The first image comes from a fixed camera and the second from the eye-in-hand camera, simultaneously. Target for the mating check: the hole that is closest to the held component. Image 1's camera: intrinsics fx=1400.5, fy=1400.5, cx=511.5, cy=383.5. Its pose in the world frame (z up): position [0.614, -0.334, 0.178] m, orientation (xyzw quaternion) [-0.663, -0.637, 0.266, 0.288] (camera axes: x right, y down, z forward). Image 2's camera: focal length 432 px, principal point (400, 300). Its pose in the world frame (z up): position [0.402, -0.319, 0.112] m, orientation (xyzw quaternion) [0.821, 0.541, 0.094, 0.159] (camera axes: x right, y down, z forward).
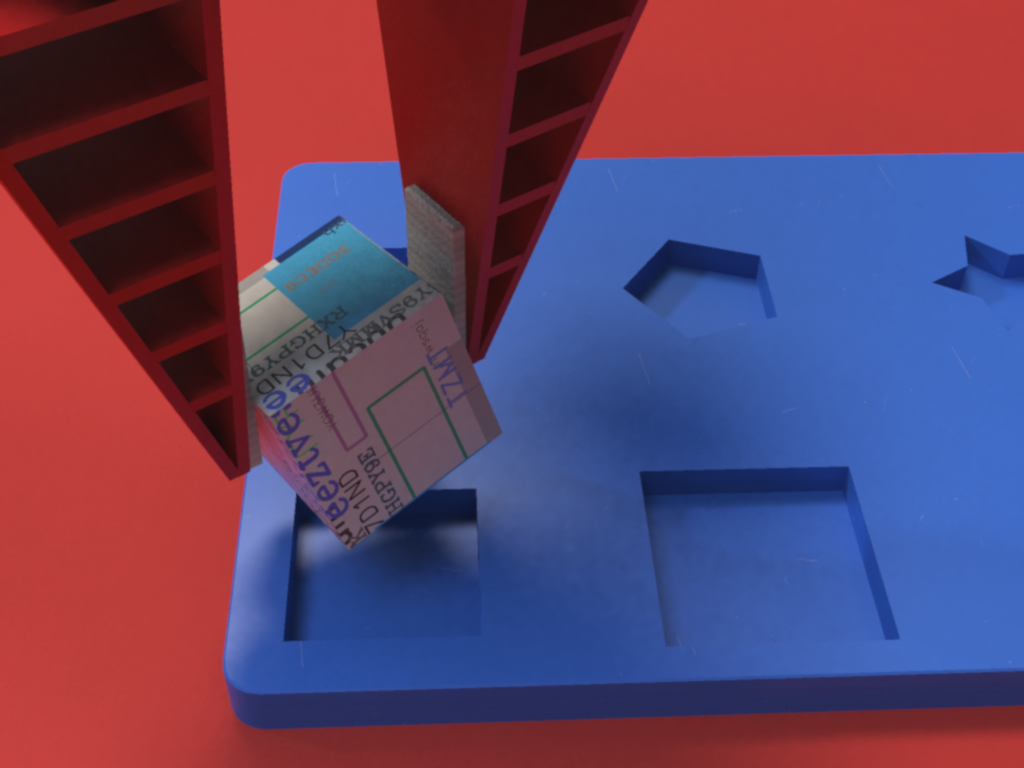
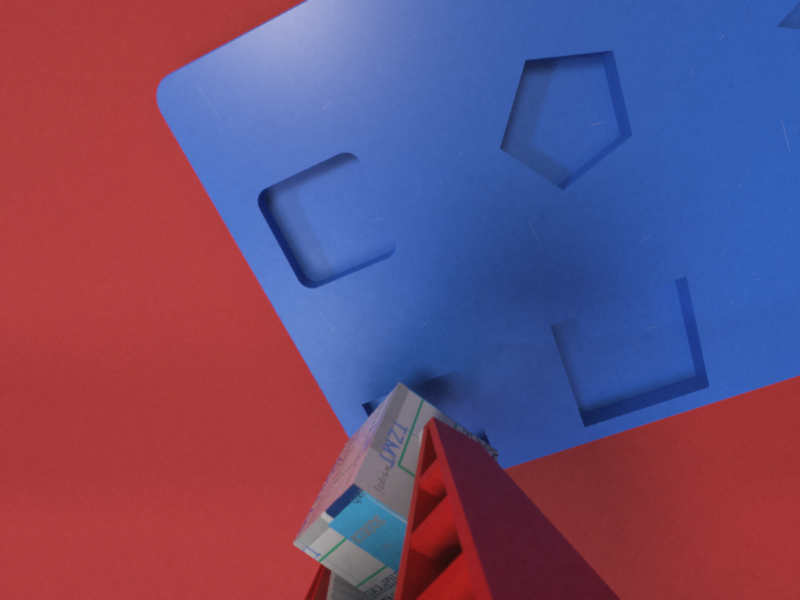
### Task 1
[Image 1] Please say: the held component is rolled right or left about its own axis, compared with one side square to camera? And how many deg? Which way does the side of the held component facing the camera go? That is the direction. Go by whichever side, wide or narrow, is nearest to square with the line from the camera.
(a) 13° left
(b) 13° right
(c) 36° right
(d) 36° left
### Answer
b

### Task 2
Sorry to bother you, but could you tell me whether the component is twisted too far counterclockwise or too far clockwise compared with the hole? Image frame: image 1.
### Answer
Counterclockwise

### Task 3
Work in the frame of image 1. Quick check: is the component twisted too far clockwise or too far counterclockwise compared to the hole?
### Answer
counterclockwise

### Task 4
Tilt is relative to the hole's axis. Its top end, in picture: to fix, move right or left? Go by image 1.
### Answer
right

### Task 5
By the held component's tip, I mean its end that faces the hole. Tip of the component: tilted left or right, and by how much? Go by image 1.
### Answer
Right by 17°

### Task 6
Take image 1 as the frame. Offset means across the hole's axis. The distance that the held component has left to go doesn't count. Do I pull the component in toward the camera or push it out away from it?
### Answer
Pull it in toward the camera, 8.3 mm.

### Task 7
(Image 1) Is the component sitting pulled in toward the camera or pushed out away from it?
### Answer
Pushed out away from the camera, 8.3 mm.
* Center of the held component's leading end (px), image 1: (378, 445)
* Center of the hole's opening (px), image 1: (384, 560)
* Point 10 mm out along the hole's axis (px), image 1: (381, 518)
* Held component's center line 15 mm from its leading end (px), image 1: (342, 376)
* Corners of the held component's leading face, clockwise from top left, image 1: (260, 454), (404, 351), (503, 434), (349, 551)
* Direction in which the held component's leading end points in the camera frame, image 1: [0.28, 0.68, 0.68]
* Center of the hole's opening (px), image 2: (428, 427)
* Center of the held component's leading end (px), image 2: (417, 445)
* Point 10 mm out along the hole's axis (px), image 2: (429, 450)
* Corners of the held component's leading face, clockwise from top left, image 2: (400, 381), (498, 450), (432, 501), (346, 442)
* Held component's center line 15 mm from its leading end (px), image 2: (400, 497)
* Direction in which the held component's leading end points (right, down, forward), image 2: [0.29, -0.46, 0.84]
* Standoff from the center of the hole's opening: 17.1 mm
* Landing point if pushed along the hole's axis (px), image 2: (416, 405)
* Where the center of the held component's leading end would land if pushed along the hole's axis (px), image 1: (384, 519)
